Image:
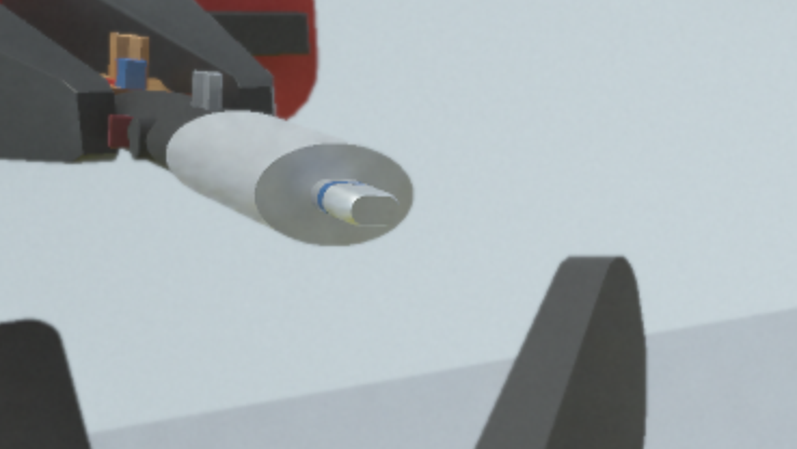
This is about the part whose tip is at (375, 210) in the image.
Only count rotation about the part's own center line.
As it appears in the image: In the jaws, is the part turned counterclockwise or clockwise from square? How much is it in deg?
7° clockwise

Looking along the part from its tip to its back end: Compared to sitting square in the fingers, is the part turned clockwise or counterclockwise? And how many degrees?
7° clockwise
